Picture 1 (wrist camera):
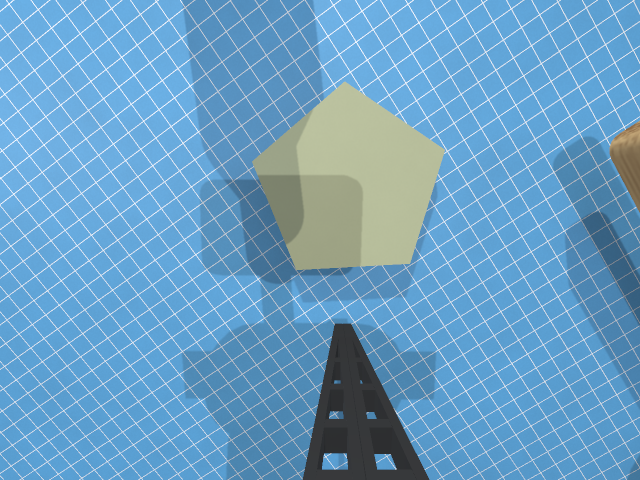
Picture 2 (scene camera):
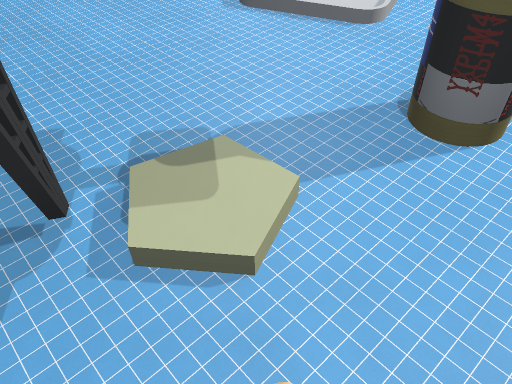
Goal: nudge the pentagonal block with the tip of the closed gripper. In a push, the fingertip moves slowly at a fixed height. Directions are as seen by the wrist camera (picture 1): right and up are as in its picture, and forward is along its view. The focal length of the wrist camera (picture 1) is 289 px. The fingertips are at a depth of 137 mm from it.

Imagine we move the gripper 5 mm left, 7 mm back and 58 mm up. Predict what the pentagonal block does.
It slides, and turns clockwise by about 10° (seen from above).
